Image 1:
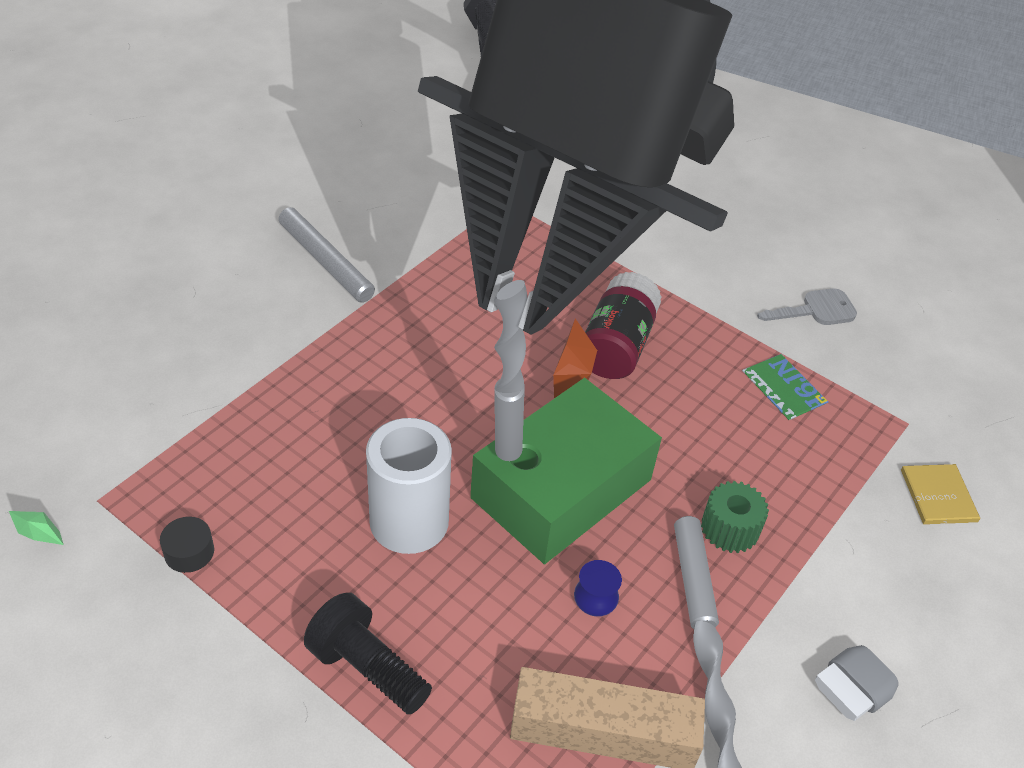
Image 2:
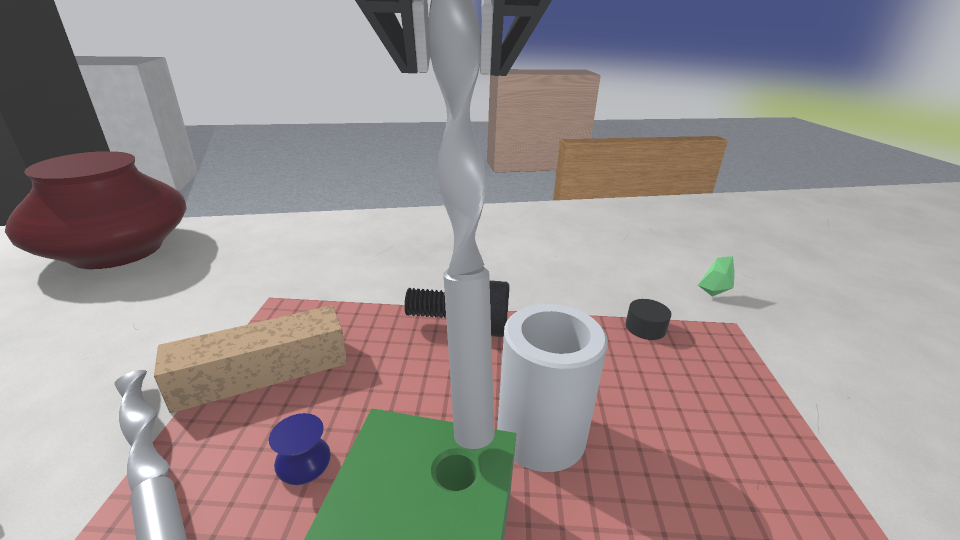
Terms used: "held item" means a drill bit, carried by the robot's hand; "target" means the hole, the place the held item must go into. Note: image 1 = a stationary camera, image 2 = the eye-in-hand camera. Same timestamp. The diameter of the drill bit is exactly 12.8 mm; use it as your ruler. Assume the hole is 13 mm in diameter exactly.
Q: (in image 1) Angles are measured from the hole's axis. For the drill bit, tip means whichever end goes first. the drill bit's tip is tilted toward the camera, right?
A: no
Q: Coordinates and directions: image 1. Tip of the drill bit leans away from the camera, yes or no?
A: Yes
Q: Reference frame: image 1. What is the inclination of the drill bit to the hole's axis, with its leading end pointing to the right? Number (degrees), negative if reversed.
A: 2
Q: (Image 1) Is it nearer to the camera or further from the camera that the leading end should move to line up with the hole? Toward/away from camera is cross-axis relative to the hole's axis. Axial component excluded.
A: further
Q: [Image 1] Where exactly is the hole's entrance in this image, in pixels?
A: [525, 456]
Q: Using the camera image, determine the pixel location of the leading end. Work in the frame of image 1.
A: [508, 450]
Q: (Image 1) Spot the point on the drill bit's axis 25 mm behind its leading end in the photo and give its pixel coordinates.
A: [509, 424]
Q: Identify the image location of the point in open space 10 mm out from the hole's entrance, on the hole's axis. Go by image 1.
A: [526, 443]
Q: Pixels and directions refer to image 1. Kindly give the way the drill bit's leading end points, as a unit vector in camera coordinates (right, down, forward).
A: [0.00, 0.52, 0.86]
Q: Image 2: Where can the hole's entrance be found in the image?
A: [456, 469]
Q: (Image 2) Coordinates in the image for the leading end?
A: [474, 438]
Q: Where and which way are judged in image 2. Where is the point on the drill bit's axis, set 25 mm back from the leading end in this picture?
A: [471, 370]
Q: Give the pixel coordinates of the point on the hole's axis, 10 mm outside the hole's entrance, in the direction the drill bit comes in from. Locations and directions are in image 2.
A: [456, 447]
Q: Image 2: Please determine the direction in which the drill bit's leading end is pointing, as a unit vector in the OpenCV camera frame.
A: [0.04, 0.94, 0.33]
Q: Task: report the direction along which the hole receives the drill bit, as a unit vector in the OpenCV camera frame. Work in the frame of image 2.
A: [-0.03, 0.86, 0.50]
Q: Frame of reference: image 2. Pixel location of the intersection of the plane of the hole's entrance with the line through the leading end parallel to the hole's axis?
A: [473, 452]
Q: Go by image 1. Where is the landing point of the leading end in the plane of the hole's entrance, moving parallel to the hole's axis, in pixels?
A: [507, 459]
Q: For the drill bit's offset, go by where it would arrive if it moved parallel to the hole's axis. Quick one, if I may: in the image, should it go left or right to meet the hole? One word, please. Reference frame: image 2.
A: left
